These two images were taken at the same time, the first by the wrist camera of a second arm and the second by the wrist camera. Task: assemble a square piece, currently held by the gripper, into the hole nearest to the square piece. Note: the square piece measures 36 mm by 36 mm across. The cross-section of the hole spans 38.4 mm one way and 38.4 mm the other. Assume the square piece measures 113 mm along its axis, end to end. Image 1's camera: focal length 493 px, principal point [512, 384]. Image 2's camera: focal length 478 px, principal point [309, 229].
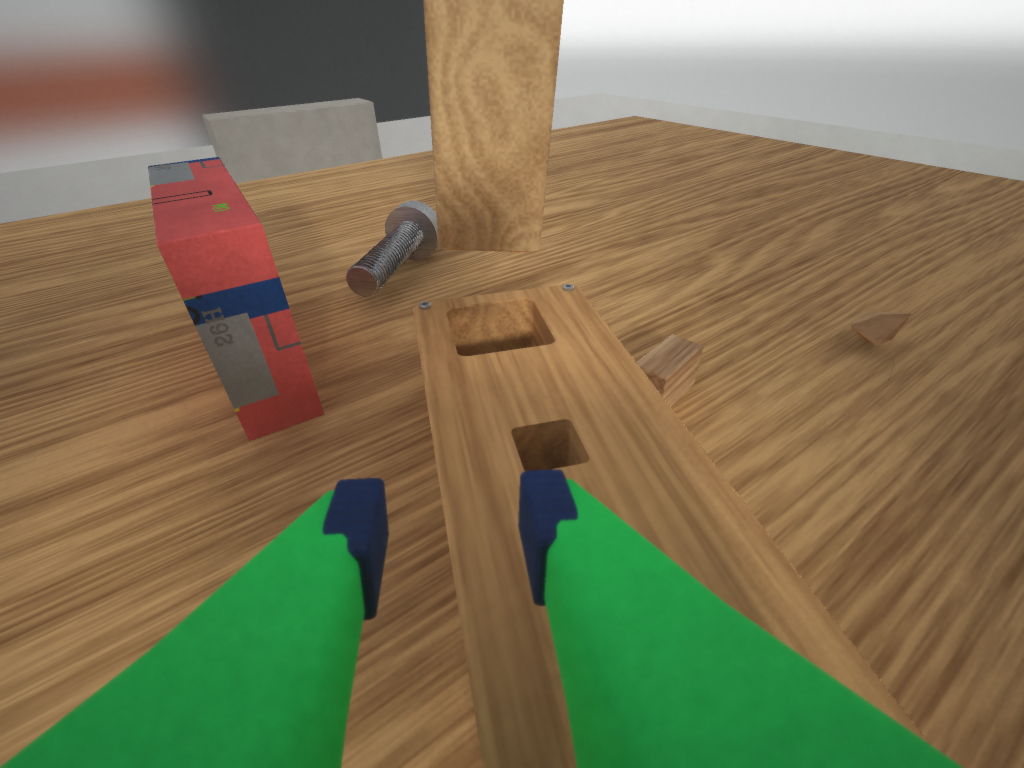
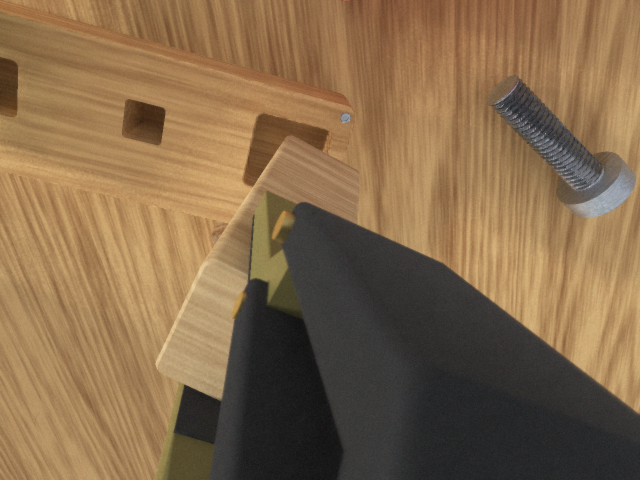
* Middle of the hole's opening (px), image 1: [498, 324]
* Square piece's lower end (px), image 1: [489, 227]
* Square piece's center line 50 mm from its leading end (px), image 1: [492, 75]
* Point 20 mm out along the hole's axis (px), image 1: [496, 278]
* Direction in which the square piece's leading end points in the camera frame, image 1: [-0.05, 0.71, 0.70]
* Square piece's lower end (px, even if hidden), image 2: [306, 187]
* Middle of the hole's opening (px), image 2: [286, 158]
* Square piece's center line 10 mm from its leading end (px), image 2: [303, 195]
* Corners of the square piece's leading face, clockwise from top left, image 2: [288, 135], [359, 172], [322, 235], [256, 201]
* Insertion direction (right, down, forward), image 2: [-0.03, -0.41, 0.91]
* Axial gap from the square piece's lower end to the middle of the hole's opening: 36.6 mm
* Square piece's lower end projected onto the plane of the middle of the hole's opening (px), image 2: [304, 163]
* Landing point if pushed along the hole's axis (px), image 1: [493, 313]
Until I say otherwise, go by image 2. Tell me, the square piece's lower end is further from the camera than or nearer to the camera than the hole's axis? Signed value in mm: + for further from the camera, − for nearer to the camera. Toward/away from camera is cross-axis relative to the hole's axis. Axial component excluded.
2.6
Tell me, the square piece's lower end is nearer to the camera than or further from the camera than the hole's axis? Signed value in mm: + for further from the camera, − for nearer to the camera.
2.6
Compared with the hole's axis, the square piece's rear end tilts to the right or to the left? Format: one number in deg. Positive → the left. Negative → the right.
8
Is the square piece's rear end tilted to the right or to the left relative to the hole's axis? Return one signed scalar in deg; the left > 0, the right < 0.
8
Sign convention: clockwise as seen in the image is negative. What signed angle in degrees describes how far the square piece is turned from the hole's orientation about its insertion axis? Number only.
-12
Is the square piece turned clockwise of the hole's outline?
Yes.
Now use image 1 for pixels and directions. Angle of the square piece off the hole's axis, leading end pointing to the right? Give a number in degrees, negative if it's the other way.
-3
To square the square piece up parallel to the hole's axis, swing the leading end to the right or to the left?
Right
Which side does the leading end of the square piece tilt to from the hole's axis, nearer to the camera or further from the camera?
Further
